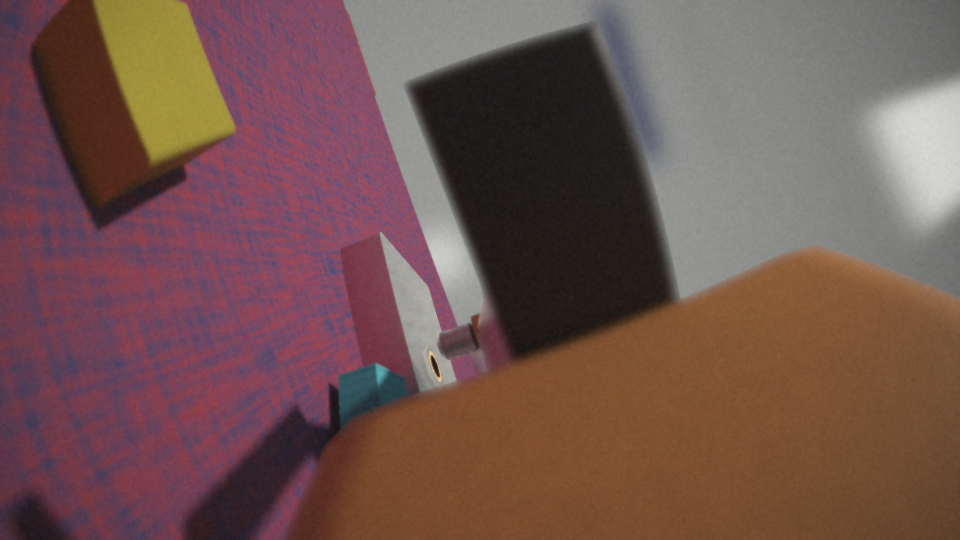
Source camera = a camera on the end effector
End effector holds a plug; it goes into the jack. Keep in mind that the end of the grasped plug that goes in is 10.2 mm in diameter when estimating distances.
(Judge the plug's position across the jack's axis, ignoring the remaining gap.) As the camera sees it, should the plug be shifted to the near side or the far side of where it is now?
the far side
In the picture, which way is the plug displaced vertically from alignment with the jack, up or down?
Up
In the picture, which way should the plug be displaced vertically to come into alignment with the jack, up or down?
Down
